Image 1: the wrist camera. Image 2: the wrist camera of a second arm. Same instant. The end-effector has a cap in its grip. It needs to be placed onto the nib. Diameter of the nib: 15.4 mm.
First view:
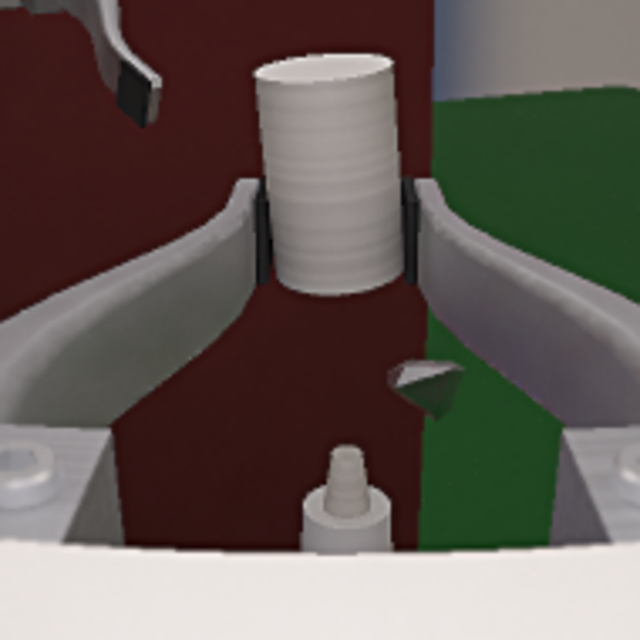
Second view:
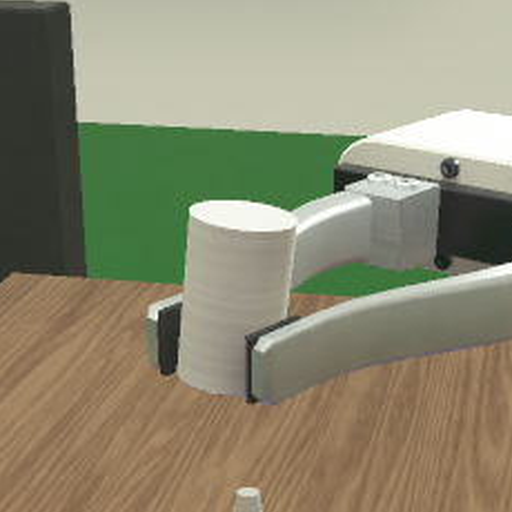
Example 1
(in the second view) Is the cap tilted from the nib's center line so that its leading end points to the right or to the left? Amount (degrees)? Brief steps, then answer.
Leading end at [227, 376]
30 mm back along its center line: [243, 221]
If it were straight, that would be at [226, 220]
The difference has a component of 16.5 px to the right
At about 5.54 px/mm, that's 16.5 / 5.54 = 3.0 mm
Its top leans asin(3.0 / 30) = 6° that way, so its leading end points to the left
Answer: left, 6 degrees

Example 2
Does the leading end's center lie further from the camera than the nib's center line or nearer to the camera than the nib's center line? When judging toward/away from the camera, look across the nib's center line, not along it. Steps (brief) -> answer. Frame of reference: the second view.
The second view: leading end at [227, 376], nib at [248, 491]
The first view: leading end at [340, 269], nib at [347, 453]
Let g be the gap along the axis, d the offset away from the second view's camera, and s the offset to the right in the second view
s ≈ -4.0 mm
In the second view it looks 22.0 mm out along the axis: 0.89 g + 0.45 d = 22.0
In the first view it looks 27.7 mm out along the axis: 0.86 g - 0.38 d - 0.33 s = 27.7
Solving: g = 27.9 mm, d = -6.3 mm
Answer: nearer
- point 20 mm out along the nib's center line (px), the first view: [347, 335]
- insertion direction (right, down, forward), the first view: [0.00, 0.97, 0.23]
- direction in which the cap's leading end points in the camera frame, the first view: [0.08, 0.95, 0.29]
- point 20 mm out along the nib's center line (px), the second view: [248, 402]
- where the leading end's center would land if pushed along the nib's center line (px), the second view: [228, 505]
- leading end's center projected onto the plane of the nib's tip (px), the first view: [340, 430]
